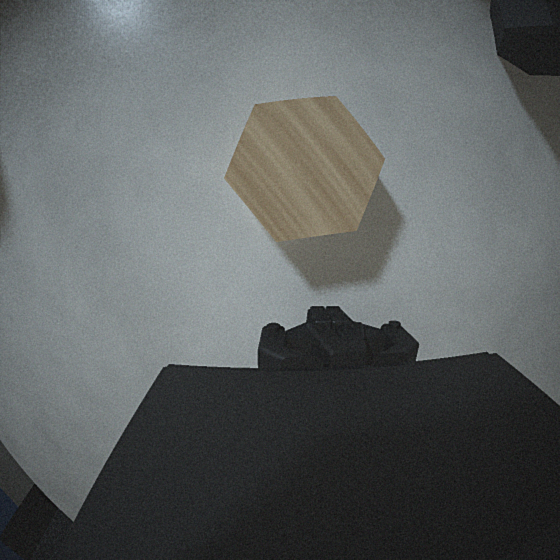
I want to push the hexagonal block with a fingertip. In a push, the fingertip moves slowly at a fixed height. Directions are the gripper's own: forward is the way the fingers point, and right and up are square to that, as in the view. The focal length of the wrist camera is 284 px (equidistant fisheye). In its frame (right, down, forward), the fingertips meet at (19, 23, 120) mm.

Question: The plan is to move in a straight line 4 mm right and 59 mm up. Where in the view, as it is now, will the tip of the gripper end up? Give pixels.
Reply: (339, 190)

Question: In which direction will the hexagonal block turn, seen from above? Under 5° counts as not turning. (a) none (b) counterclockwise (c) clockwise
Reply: b
